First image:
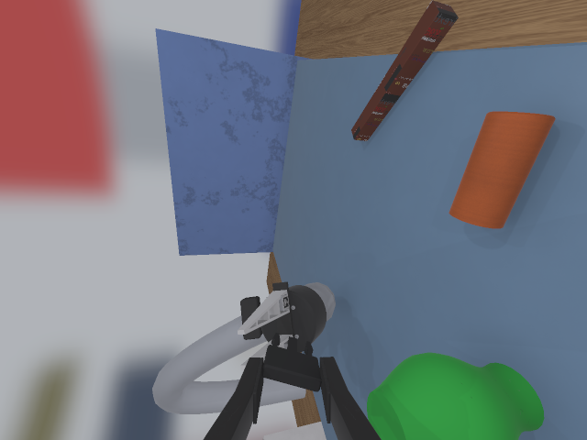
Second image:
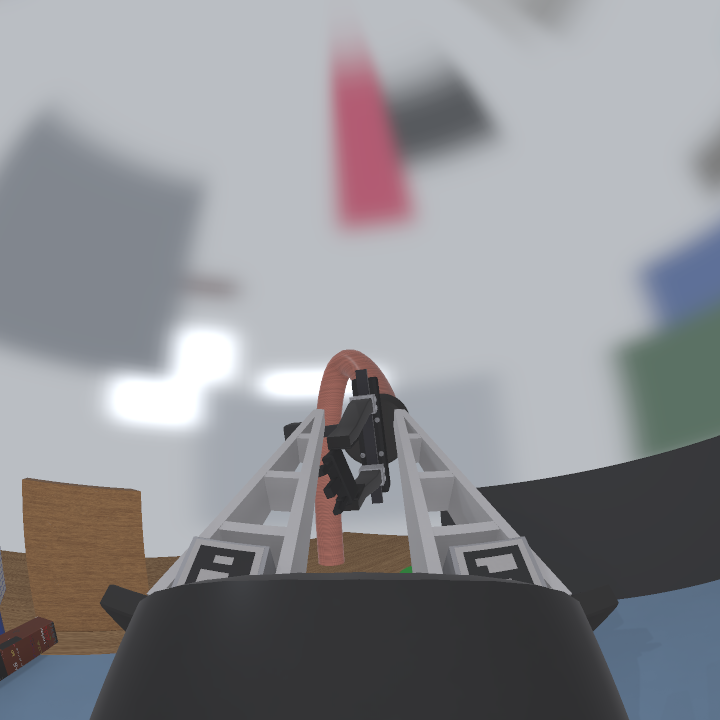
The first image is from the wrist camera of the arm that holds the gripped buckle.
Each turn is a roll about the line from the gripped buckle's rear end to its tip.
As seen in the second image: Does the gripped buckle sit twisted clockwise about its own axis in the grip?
No
